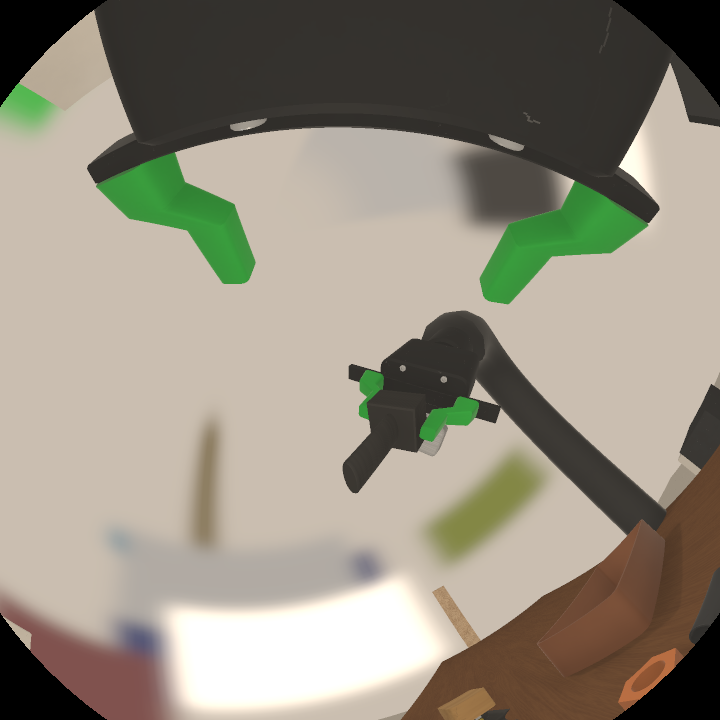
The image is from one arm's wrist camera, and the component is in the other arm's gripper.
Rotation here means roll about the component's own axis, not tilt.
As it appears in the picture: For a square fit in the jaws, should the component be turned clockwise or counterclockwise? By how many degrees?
Clockwise, 12°
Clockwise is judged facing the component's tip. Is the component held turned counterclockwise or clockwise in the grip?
Counterclockwise
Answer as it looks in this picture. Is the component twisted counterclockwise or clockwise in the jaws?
Counterclockwise
